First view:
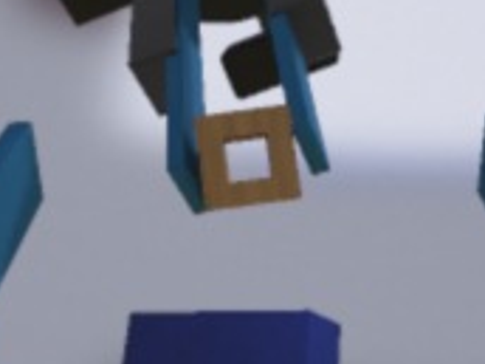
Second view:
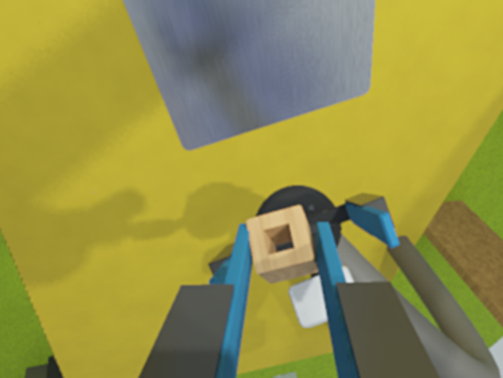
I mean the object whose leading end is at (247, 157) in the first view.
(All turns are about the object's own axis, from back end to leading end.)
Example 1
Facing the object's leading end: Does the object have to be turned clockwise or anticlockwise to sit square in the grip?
Anticlockwise

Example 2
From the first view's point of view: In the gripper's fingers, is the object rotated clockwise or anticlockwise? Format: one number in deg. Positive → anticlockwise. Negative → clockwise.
-11

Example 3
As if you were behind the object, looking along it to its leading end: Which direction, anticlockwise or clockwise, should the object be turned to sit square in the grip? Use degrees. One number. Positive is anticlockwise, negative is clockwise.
-11
